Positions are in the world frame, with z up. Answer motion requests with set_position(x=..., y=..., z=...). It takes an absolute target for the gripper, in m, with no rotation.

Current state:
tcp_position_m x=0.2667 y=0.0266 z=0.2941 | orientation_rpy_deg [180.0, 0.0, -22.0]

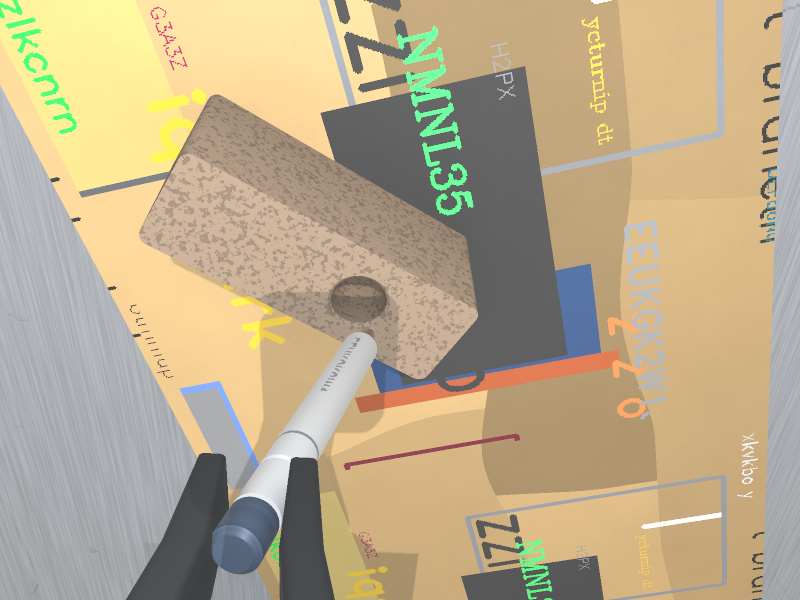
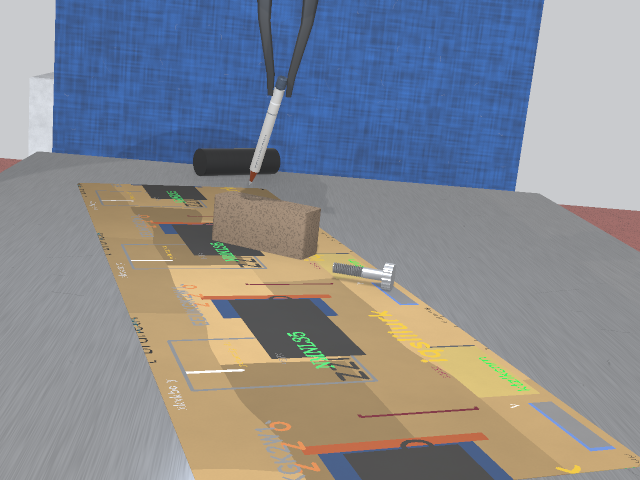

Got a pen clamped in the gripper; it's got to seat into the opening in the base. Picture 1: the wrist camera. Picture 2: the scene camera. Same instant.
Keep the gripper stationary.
set_position(x=0.2667, y=0.0266, z=0.2941)
